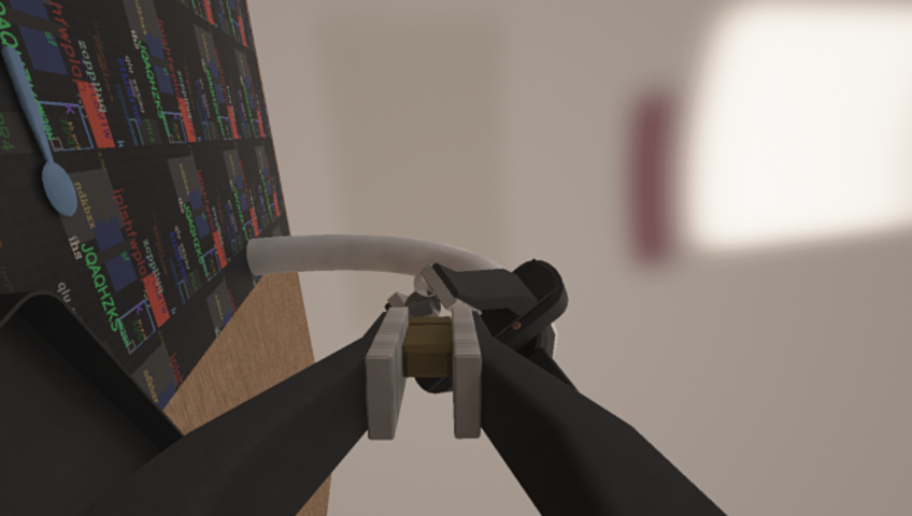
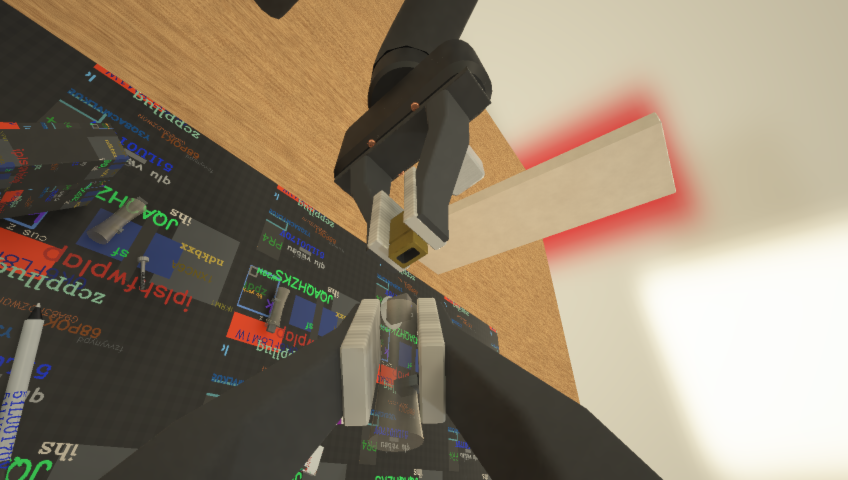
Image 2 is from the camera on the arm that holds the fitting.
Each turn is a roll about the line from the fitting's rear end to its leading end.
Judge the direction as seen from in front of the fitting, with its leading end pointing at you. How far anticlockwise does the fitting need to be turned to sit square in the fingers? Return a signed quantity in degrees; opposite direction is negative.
23
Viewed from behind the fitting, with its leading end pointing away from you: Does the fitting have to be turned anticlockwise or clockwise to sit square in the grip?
clockwise
